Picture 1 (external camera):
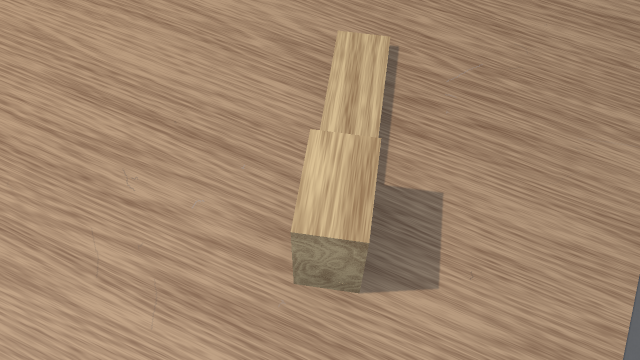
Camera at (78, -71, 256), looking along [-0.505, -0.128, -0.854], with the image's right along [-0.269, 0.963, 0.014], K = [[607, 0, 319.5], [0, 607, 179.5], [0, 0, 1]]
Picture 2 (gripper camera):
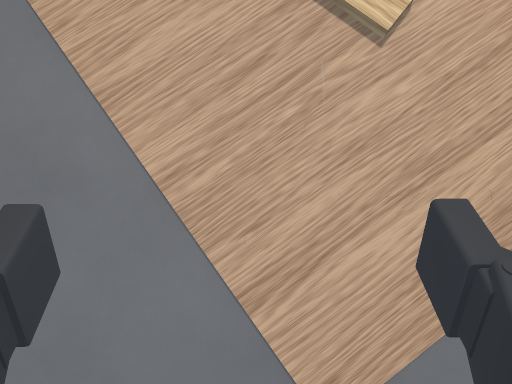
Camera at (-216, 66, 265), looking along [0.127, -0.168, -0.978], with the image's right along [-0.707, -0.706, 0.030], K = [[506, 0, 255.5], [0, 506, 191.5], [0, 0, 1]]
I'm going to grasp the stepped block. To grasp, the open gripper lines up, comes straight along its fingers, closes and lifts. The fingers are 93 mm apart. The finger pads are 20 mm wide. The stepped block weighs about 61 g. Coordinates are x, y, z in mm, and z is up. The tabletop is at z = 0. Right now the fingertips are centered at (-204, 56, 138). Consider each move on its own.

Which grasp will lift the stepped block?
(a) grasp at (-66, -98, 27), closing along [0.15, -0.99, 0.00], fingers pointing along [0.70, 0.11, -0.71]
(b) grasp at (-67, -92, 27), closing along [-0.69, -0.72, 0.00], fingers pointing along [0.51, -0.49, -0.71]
(a)
